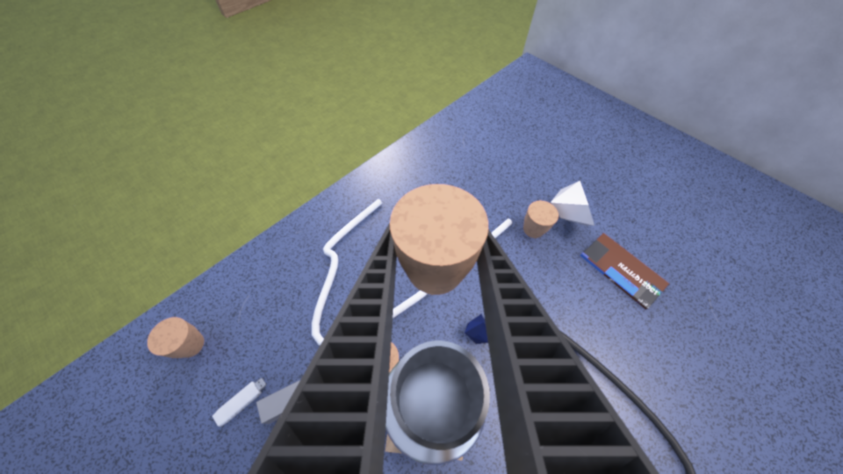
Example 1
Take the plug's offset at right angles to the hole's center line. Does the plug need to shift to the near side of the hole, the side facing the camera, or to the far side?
near
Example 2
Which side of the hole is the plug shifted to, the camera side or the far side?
The far side, 43 mm.
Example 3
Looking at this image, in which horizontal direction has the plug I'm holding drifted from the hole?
To the left.
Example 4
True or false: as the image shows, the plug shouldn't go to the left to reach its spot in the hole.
True
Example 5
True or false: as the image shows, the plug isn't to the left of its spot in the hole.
False
